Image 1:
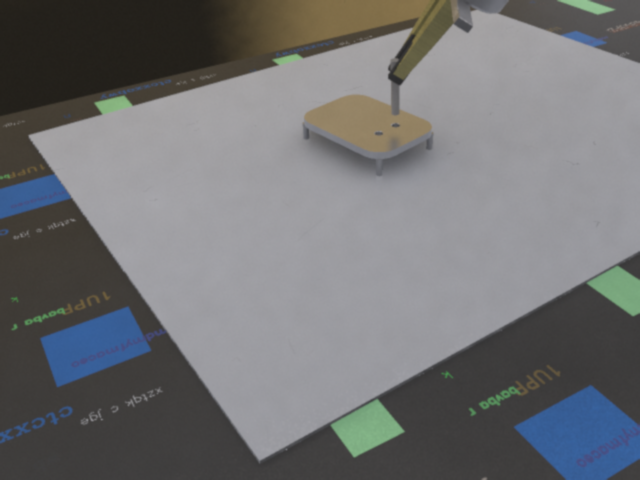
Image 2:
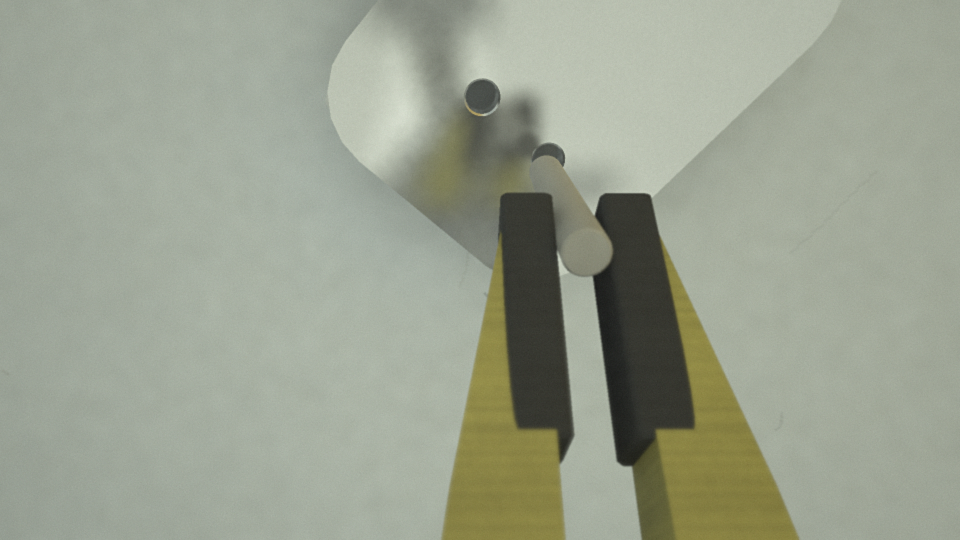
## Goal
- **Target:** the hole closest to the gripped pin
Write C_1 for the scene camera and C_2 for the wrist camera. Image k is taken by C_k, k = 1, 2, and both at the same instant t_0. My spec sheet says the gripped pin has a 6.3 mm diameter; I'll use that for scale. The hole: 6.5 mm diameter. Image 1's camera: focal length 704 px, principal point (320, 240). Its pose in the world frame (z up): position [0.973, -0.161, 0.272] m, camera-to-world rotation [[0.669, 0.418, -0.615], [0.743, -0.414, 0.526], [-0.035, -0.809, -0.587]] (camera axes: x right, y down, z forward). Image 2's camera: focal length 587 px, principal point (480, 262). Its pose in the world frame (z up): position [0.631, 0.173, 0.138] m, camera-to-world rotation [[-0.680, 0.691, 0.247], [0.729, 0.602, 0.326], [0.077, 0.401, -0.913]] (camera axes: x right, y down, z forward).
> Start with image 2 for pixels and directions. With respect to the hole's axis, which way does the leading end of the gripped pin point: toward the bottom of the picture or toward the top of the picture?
Down

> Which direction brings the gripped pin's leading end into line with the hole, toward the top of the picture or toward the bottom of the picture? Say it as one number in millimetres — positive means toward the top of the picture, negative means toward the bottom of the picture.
-1

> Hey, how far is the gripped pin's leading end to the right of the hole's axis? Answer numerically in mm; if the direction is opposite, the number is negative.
-3

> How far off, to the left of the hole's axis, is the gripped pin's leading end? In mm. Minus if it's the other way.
3

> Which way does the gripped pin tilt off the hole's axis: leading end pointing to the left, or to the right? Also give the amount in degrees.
4° right

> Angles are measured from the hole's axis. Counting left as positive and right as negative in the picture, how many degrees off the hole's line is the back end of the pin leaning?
4°
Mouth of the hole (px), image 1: (395, 125)
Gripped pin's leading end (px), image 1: (395, 113)
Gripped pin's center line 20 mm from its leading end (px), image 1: (395, 90)
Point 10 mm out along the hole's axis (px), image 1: (396, 113)
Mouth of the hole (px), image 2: (547, 160)
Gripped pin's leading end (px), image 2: (545, 171)
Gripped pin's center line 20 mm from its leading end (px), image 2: (559, 199)
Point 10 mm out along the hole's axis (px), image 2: (557, 172)
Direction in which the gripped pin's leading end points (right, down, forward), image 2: [-0.01, -0.37, 0.93]
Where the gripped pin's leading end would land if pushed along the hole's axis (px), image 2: (536, 157)
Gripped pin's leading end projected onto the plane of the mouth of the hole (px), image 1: (395, 126)
